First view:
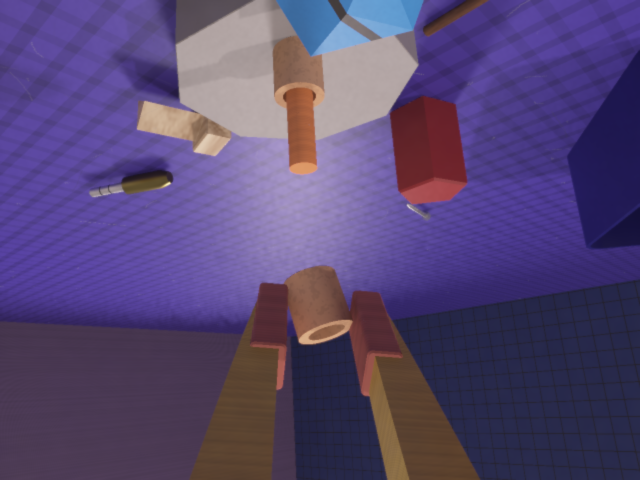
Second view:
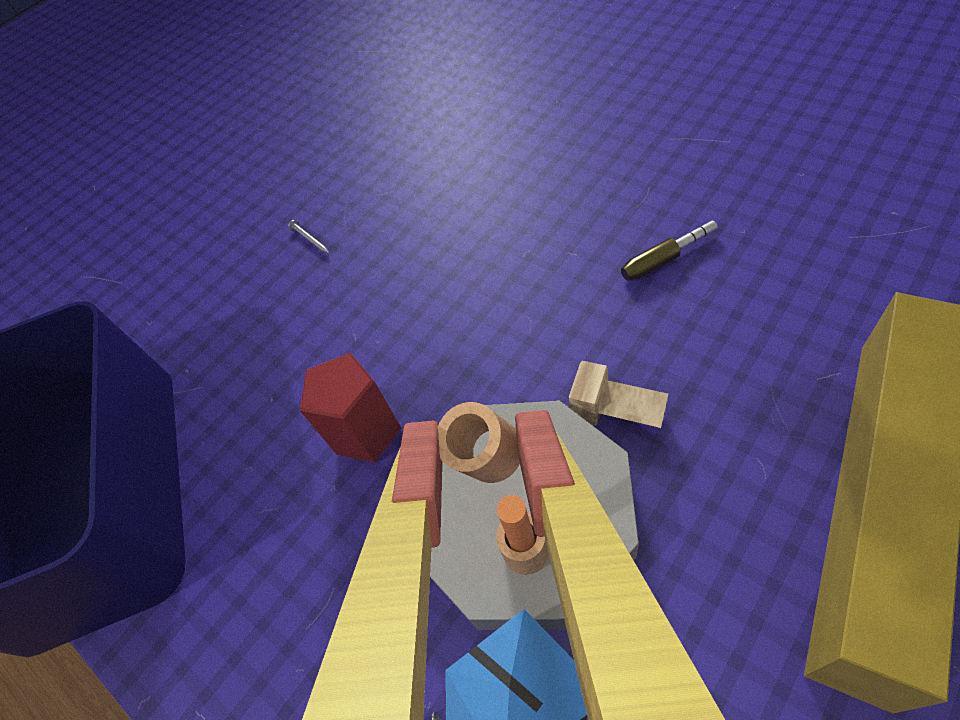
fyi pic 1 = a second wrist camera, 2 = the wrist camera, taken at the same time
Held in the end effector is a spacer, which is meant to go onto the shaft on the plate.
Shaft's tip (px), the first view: (303, 168)
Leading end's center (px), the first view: (308, 278)
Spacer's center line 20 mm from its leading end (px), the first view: (326, 330)
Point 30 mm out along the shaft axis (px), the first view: (307, 246)
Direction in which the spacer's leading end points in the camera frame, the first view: [-0.30, -0.85, 0.44]
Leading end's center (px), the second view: (492, 450)
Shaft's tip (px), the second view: (511, 508)
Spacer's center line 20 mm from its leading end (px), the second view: (468, 436)
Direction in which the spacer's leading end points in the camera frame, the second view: [0.36, 0.33, 0.87]
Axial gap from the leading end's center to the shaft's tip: 41.1 mm
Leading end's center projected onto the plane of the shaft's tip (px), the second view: (509, 500)
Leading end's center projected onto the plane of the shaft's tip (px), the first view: (303, 172)
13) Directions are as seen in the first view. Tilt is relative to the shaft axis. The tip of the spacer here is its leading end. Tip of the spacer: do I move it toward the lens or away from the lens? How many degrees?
Toward the lens, 10.5°
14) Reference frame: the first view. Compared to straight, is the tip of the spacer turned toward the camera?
No
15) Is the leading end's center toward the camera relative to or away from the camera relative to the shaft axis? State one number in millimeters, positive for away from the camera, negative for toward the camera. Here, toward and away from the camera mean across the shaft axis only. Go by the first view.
3.4
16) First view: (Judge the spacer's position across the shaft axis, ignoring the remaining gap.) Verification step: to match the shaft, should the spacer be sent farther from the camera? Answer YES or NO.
NO
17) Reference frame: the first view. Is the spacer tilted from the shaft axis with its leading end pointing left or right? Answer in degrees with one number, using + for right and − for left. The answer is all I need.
-14.2
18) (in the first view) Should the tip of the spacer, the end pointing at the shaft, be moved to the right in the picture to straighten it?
Yes
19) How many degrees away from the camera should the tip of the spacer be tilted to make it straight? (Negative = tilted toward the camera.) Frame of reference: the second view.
-8.9°
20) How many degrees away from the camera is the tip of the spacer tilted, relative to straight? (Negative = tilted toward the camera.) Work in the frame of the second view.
8.9°
